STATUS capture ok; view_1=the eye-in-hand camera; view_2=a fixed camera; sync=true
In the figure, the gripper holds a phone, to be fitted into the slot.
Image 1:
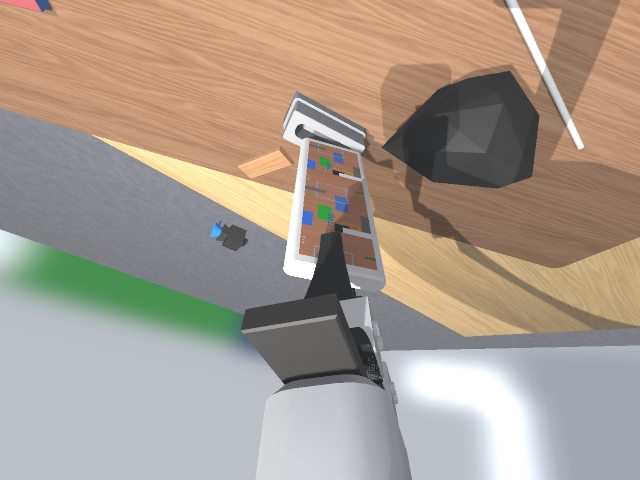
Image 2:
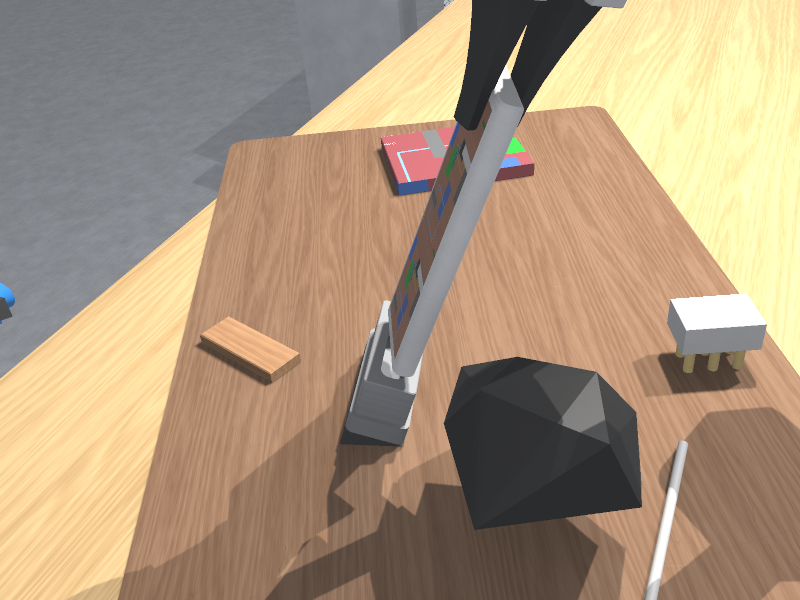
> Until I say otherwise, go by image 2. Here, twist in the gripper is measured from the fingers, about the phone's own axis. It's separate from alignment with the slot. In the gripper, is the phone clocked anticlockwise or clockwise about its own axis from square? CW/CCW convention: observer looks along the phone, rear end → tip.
clockwise

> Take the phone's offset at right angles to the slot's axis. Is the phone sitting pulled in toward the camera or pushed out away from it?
Pulled in toward the camera, 6.4 mm.

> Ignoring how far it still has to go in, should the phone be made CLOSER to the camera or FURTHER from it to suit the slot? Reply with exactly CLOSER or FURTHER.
FURTHER

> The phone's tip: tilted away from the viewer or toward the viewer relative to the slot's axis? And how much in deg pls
1 deg toward

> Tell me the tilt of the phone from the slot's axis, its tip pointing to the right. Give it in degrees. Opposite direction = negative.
-3

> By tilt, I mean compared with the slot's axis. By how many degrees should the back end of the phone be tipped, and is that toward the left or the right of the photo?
3°, toward the left.

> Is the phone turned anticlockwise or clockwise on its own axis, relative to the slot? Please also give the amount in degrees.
11 deg anticlockwise

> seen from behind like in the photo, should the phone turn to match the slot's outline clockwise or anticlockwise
clockwise
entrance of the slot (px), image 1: (324, 142)
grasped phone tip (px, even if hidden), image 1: (331, 150)
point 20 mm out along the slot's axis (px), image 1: (323, 155)
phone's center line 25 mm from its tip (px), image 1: (332, 166)
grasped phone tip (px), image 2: (399, 342)
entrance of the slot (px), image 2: (399, 343)
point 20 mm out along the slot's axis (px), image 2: (409, 311)
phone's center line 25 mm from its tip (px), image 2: (416, 300)
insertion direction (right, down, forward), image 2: [-0.24, 0.77, 0.59]
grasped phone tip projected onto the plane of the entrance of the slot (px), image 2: (396, 352)
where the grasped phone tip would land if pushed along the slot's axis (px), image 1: (331, 146)
